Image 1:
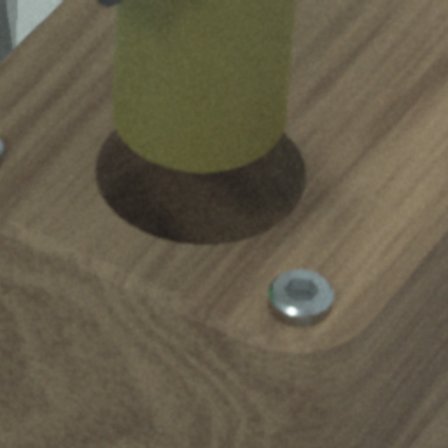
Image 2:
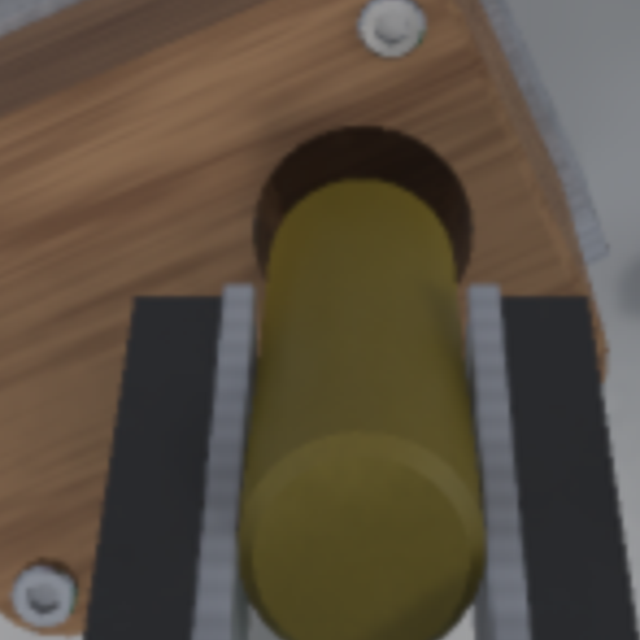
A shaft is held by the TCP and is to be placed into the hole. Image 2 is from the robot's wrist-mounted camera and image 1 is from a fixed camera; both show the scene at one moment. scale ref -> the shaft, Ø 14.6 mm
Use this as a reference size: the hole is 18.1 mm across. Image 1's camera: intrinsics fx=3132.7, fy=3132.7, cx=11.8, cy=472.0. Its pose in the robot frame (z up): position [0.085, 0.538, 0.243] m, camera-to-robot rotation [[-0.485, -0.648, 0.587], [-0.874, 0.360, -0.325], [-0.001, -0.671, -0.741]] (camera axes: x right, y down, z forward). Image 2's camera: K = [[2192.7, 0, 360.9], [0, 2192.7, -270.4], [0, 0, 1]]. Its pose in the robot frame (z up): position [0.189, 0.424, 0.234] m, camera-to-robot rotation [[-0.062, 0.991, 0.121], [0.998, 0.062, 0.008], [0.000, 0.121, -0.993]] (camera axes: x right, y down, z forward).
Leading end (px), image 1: [198, 122]
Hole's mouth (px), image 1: [200, 171]
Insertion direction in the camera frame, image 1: [0.00, 0.67, 0.74]
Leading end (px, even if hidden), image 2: [361, 264]
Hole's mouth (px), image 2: [363, 232]
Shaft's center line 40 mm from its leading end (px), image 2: [361, 500]
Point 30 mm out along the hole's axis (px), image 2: [363, 386]
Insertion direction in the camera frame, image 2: [0.00, -0.12, 0.99]
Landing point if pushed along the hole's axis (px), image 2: [361, 242]
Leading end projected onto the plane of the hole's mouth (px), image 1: [196, 165]
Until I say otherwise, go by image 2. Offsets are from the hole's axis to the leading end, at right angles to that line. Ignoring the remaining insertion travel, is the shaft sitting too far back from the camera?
Yes.
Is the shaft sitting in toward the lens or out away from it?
out
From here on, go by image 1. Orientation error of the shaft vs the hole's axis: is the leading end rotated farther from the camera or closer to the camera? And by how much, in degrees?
0 deg
